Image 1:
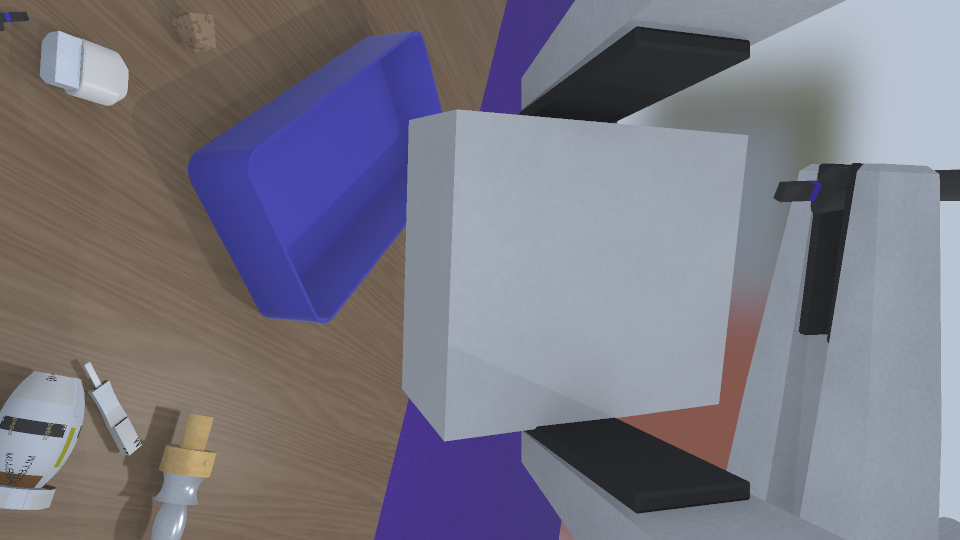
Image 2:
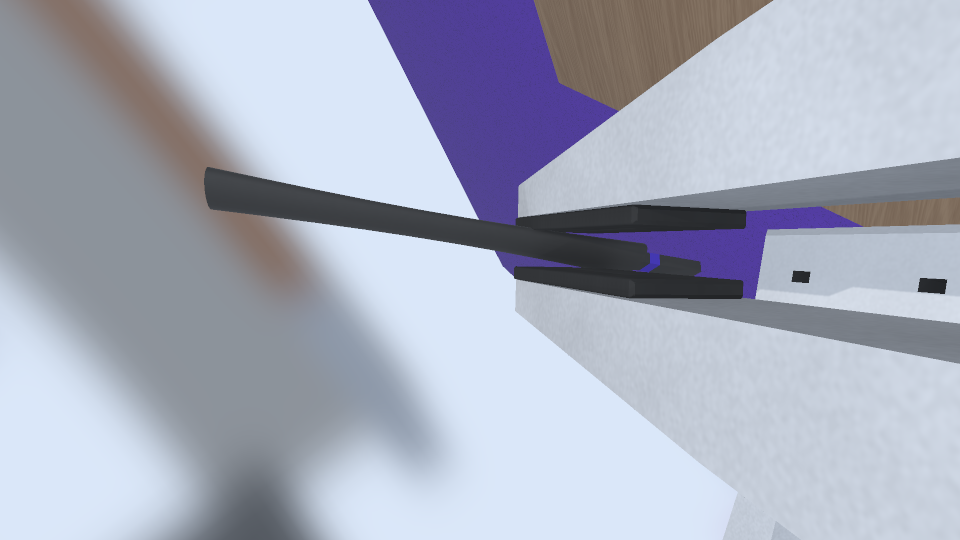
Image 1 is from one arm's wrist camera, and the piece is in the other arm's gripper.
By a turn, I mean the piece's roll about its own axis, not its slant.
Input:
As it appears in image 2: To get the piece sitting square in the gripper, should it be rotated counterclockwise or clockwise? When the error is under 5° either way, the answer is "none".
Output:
Clockwise
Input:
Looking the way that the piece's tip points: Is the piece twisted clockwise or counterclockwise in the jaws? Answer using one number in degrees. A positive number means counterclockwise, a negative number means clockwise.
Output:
22
